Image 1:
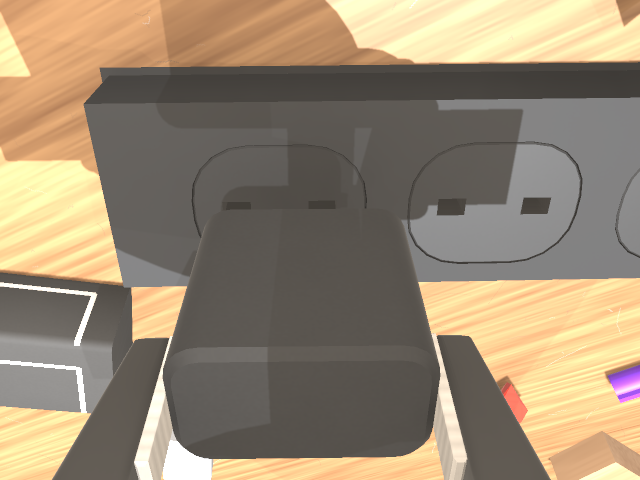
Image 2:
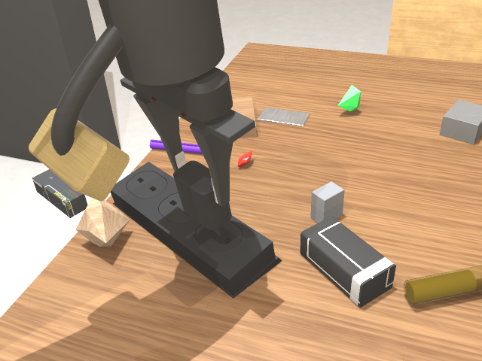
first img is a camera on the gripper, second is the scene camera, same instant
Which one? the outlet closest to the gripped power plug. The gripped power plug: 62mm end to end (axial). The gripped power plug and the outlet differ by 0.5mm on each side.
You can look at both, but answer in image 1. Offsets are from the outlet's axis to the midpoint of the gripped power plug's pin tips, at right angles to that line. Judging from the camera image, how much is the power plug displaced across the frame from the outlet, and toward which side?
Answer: 6.5 mm toward the right
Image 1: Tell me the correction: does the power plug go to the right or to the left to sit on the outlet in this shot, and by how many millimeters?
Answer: To the left, 6.5 millimeters
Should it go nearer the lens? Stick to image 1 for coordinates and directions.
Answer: No
